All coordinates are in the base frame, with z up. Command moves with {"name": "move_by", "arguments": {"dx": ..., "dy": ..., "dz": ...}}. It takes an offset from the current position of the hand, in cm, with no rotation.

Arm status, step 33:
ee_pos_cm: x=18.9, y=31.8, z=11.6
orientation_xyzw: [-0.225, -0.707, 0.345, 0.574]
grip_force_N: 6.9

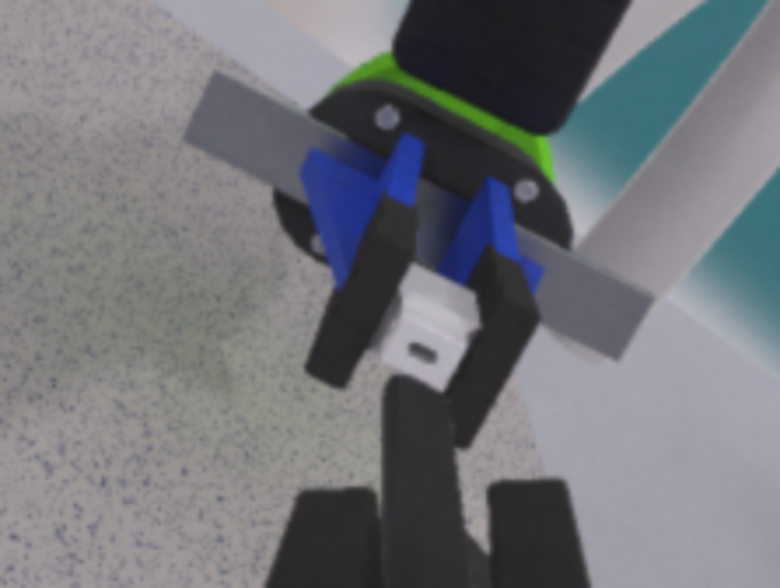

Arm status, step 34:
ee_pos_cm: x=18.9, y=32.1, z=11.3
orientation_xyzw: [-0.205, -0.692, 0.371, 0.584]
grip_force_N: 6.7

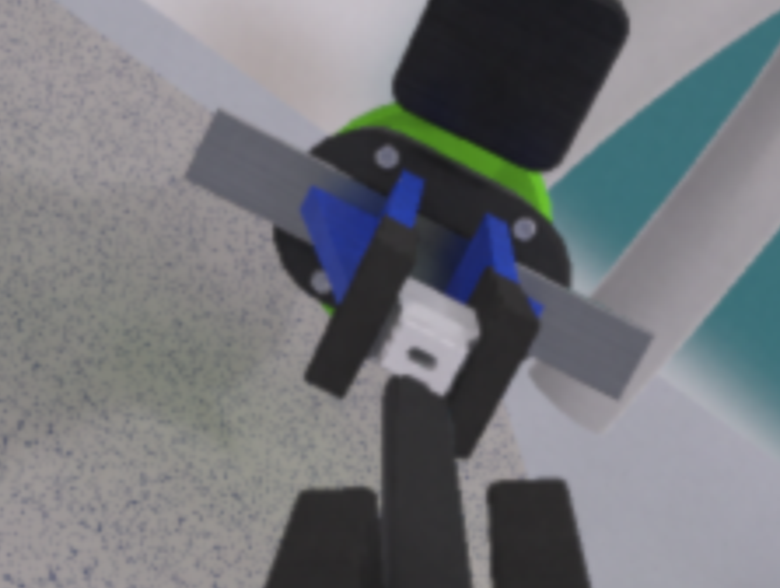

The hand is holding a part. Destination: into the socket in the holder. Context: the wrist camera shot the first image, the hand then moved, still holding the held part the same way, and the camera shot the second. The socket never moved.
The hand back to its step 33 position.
{"name": "move_by", "arguments": {"dx": 0.0, "dy": -0.3, "dz": 0.3}}
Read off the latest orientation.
[-0.205, -0.692, 0.371, 0.584]
